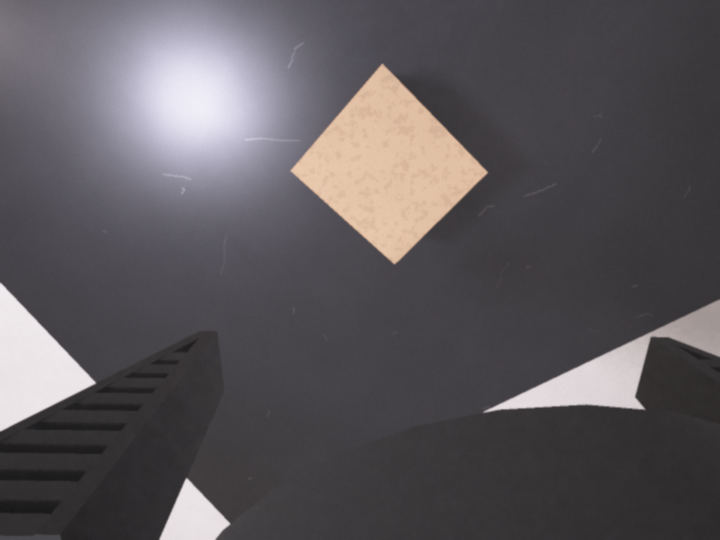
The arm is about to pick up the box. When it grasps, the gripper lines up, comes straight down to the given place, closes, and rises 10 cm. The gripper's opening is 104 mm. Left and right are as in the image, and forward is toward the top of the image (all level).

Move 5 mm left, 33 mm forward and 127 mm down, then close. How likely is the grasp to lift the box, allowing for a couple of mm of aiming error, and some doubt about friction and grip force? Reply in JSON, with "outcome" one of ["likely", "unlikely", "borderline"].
{"outcome": "likely"}

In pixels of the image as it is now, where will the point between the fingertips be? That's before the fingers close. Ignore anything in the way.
[388, 164]

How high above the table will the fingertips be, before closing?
43 mm
